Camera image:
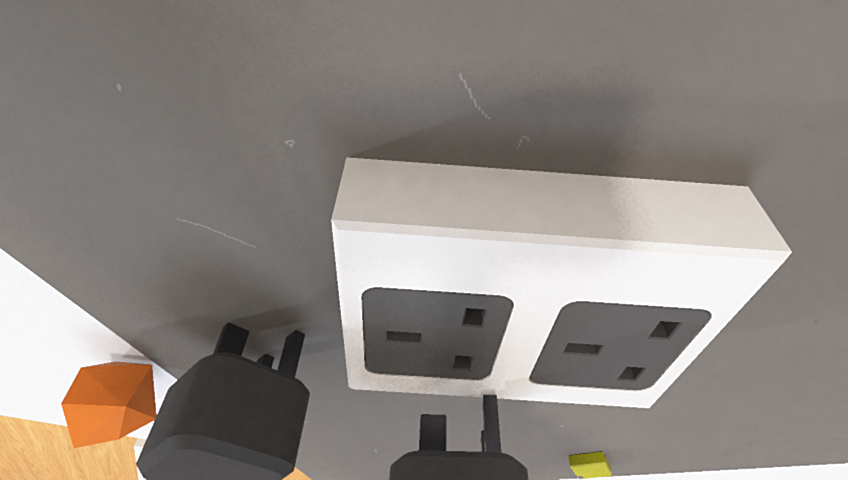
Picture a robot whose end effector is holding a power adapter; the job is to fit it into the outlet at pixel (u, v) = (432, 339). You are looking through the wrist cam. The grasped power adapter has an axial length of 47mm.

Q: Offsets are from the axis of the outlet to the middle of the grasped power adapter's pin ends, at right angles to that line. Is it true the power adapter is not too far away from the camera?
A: No
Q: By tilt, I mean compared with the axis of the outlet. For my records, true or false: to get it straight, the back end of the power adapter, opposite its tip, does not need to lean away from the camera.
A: False
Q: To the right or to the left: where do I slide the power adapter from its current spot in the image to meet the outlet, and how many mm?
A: To the left, 7.2 mm
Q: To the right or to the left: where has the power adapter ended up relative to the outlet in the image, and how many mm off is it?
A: To the right, 7.2 mm
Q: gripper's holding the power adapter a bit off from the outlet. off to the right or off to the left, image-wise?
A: to the right
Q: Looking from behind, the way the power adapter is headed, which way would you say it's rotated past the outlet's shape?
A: Counterclockwise.
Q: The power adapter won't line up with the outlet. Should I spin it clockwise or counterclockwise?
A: Spin it 7° clockwise.
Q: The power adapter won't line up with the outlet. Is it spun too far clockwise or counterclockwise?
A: It's spun 7° too far counterclockwise.
